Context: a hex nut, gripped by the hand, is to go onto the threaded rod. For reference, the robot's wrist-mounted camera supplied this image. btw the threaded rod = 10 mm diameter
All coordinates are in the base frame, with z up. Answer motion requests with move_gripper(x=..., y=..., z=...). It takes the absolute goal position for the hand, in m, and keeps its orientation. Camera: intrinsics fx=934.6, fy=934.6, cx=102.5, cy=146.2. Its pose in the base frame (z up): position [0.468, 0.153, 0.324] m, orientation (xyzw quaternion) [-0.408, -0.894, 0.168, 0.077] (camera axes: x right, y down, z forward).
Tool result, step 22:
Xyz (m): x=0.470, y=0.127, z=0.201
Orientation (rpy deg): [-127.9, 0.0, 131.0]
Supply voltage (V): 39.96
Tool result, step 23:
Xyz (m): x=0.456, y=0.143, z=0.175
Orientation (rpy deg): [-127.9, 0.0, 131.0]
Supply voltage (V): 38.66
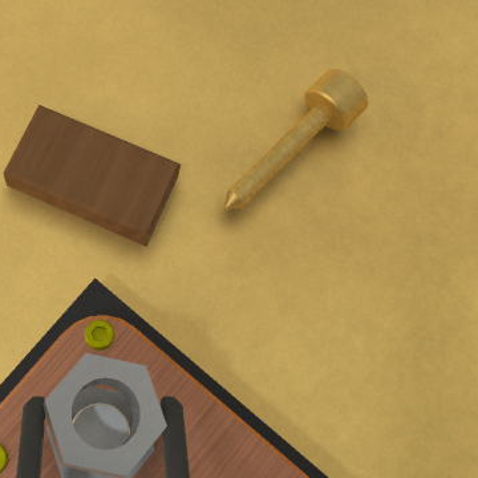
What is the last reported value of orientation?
[-127.9, 0.0, 131.0]
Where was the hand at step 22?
x=0.470, y=0.127, z=0.201
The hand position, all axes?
x=0.456, y=0.143, z=0.175
